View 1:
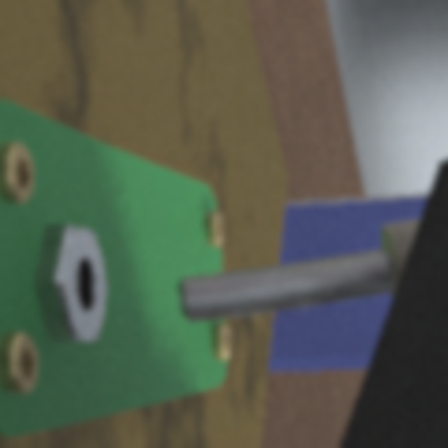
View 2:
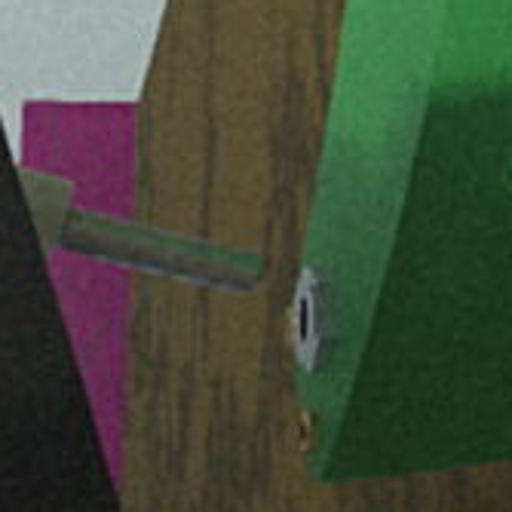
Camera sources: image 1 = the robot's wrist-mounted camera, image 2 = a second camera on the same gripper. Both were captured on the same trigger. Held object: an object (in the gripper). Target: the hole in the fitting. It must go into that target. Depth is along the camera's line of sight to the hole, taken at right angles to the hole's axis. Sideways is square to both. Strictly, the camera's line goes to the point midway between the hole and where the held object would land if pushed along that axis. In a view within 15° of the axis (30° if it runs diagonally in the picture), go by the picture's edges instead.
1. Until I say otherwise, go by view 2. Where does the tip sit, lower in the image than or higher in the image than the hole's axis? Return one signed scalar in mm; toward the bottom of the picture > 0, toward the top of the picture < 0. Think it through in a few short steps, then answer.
Tip at [258, 275], hole at [304, 319]
Gap along the axis ≈ 5.2 mm
Pushed straight in, it lands at [318, 271]
Its miss has a component of 46.6 px toward the top of the picture
Scale that way ≈ 10.53 px/mm
Offset = 46.6 / 10.53 = 4.4 mm
Answer: -4.4

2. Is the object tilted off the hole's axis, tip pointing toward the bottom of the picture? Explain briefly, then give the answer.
Tip at [258, 275]
10 mm back along its center line: [148, 249]
If it were straight, that would be at [142, 277]
The difference has a component of 28.2 px toward the top of the picture
At about 10.99 px/mm, that's 28.2 / 10.99 = 2.6 mm
Its rear end leans asin(2.6 / 10) = 15° that way, so its tip points toward the bottom of the picture
Answer: Yes

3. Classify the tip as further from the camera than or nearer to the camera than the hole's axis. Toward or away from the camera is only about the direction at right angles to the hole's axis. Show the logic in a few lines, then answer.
View 2: tip at [258, 275], hole at [304, 319]
View 1: tip at [179, 300], hole at [85, 284]
Let g be the gap along the axis, d the offset away from view 2's camera, and s the offset downward in view 2
s ≈ -4.4 mm
In view 2 it looks 3.9 mm out along the axis: 0.98 g + 0.18 d = 3.9
In view 1 it looks 1.3 mm across the axis (down is positive): -0.66 d + 0.75 s = 1.3
Solving: g = 5.3 mm, d = -7.0 mm
Answer: Nearer
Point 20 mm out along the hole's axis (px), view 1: [343, 281]
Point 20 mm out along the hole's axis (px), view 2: [82, 324]
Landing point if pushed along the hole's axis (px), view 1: [119, 299]

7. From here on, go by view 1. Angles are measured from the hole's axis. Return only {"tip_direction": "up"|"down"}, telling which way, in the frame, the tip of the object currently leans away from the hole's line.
{"tip_direction": "down"}
